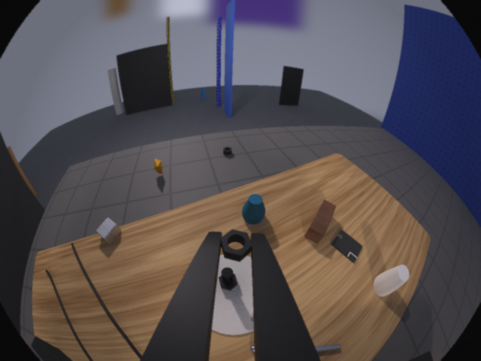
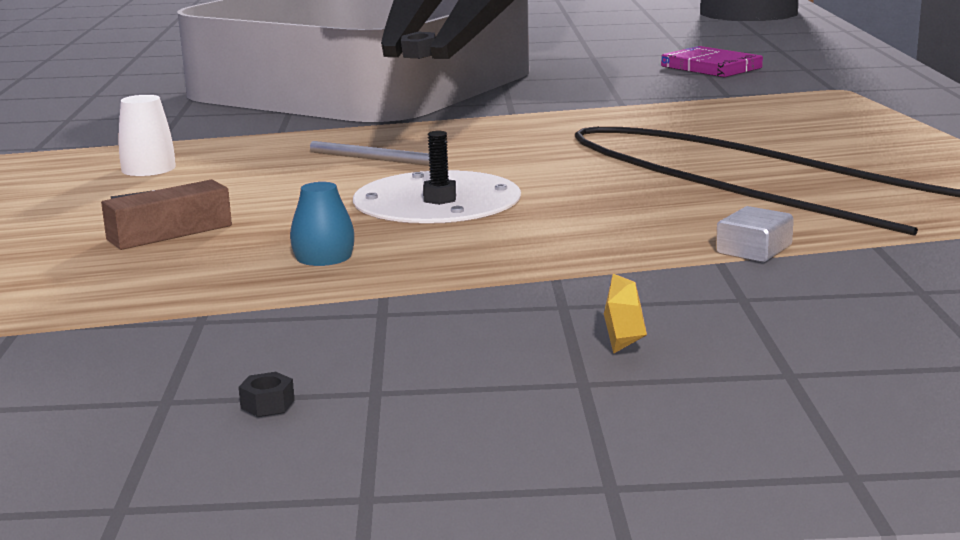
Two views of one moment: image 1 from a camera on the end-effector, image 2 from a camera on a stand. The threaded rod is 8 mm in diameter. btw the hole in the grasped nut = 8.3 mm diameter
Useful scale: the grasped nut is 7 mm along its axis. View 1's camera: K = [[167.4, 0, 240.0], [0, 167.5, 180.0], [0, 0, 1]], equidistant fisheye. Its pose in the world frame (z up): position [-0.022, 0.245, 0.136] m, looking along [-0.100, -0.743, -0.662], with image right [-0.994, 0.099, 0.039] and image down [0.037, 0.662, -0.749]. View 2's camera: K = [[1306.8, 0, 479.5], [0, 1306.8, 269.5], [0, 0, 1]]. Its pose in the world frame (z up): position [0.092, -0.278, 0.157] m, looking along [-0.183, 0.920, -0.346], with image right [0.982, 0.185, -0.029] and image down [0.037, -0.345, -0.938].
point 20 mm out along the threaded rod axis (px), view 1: [226, 261]
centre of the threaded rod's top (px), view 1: [227, 272]

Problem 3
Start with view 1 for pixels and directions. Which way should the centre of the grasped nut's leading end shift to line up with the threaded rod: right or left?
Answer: left

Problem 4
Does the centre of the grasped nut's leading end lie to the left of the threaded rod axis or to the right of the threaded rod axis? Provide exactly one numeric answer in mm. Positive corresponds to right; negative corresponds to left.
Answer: 4.9
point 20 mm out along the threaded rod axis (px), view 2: [435, 82]
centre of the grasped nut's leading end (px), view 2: [420, 53]

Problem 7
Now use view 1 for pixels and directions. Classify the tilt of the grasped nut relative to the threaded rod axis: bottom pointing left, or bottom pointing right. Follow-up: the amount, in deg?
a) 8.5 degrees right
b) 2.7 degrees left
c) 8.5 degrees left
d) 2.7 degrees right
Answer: b

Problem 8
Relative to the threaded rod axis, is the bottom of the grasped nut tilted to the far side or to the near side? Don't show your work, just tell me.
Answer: near side
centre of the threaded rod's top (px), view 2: [437, 132]
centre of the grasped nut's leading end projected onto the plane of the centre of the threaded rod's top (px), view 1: [234, 269]
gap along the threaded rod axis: 31.7 mm
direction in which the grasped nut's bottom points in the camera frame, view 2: [0.10, 0.90, 0.42]
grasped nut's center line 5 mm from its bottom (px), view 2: [418, 41]
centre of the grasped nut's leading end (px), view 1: [235, 249]
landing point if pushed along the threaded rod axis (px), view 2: [423, 133]
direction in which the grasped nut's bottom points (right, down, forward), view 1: [-0.08, 0.81, 0.58]
